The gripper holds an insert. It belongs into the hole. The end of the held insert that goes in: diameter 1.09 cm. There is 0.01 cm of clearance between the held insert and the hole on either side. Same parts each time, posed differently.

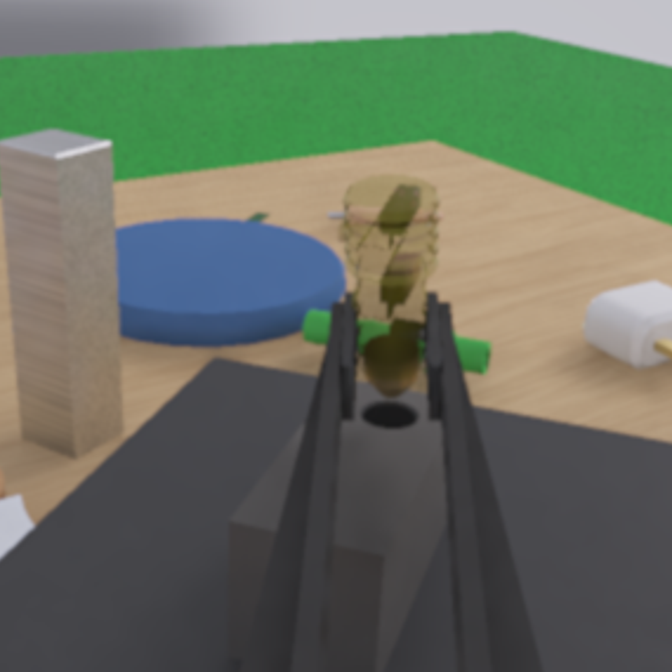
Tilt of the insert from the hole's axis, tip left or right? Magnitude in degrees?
right, 3°
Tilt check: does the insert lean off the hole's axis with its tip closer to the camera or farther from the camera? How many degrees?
farther, 9°
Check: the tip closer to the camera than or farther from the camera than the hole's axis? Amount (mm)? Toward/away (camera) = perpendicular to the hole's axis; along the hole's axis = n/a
closer, 1.6 mm
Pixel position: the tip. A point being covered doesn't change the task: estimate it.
(391, 391)

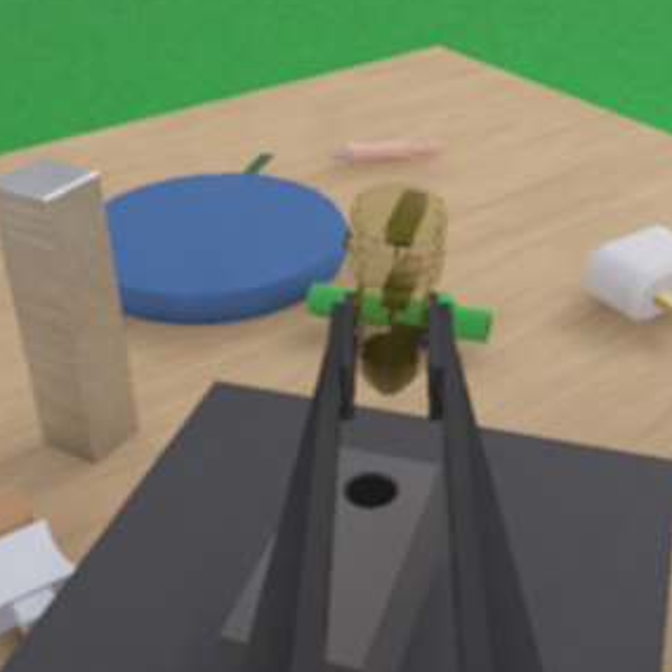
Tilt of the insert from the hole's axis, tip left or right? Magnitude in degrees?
left, 3°
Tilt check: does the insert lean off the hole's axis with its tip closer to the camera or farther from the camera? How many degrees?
farther, 7°
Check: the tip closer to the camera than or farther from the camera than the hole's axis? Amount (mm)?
closer, 1.0 mm
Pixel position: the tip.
(388, 388)

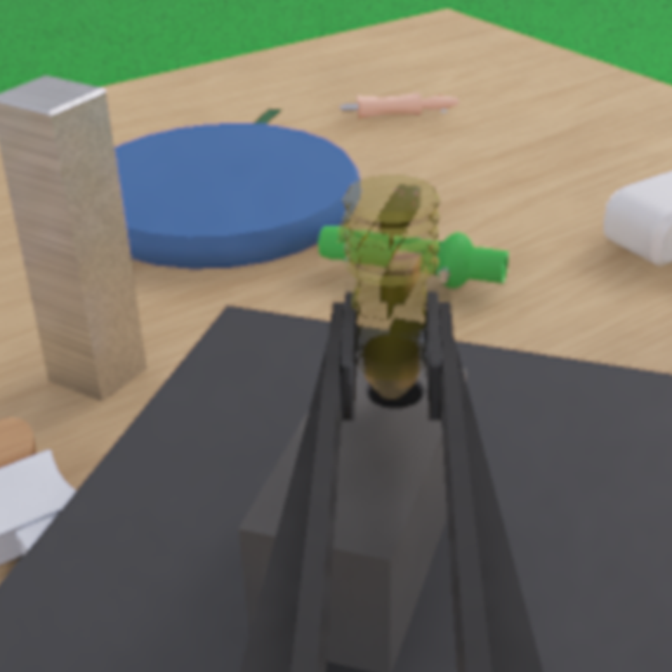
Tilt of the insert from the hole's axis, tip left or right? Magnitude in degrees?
0°
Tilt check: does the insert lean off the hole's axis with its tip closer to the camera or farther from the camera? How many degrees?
0°
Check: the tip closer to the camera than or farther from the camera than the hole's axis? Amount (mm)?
closer, 4.3 mm
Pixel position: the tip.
(391, 391)

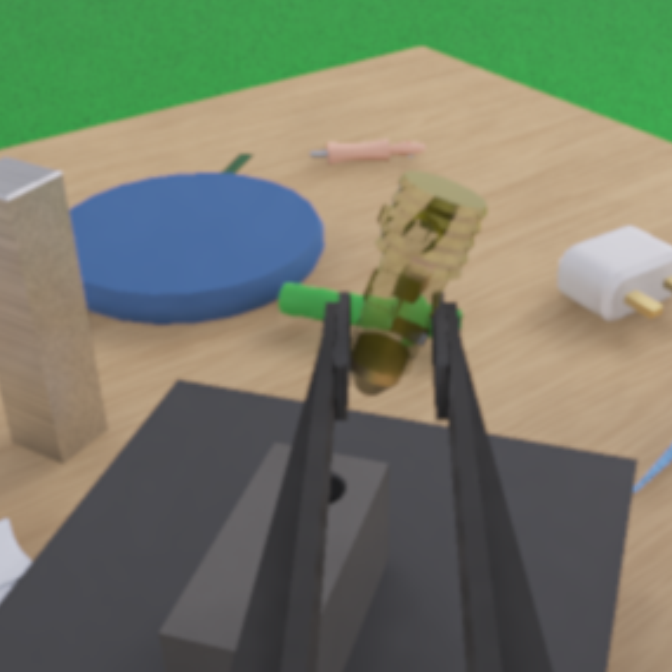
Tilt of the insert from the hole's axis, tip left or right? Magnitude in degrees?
left, 20°
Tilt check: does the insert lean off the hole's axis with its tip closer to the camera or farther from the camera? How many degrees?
closer, 8°
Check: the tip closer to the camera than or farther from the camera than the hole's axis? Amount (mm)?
closer, 6.4 mm
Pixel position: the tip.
(366, 389)

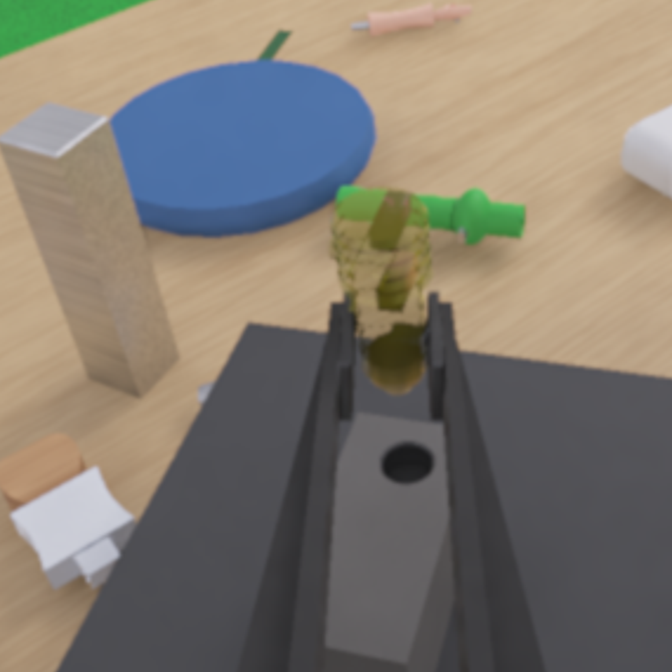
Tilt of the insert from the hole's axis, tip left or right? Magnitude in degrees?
0°
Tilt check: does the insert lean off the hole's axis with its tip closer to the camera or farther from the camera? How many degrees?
0°
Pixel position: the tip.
(398, 386)

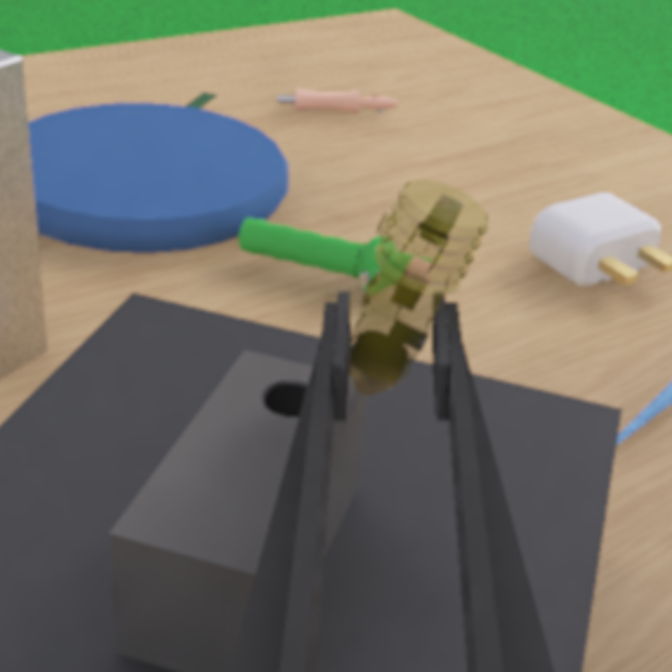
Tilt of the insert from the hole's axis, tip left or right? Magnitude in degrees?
left, 15°
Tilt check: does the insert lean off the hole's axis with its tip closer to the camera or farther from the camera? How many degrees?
0°
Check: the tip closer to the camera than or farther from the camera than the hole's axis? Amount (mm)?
farther, 3.0 mm
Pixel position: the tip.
(365, 387)

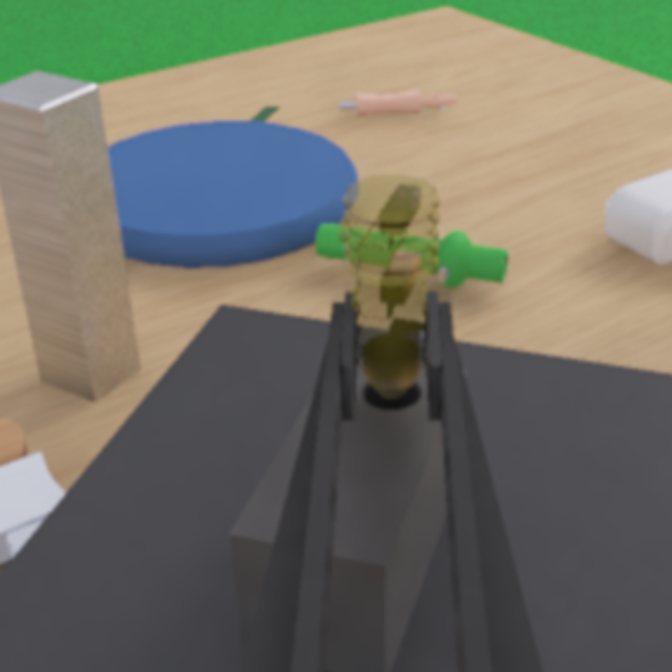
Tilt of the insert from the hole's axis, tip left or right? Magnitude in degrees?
0°
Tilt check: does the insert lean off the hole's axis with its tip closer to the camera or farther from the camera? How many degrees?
0°
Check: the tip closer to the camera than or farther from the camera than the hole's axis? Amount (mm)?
0.0 mm
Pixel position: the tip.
(391, 391)

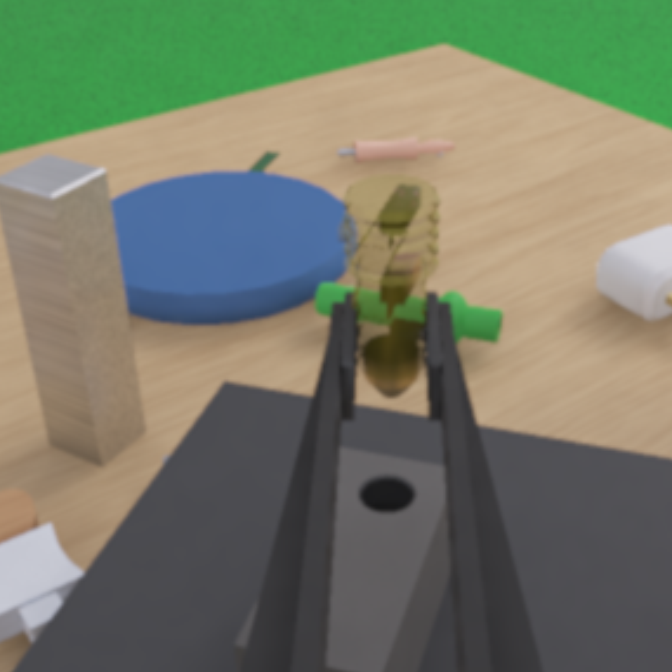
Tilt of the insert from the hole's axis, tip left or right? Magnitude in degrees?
0°
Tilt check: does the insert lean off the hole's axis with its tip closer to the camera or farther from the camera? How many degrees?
0°
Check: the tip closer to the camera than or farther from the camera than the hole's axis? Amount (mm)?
farther, 1.8 mm
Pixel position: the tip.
(391, 391)
